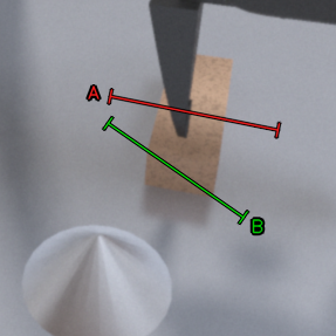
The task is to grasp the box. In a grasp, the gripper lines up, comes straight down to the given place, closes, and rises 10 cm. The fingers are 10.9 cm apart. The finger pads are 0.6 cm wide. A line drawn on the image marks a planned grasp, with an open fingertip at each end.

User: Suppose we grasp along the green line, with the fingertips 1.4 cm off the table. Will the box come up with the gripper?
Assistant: No.
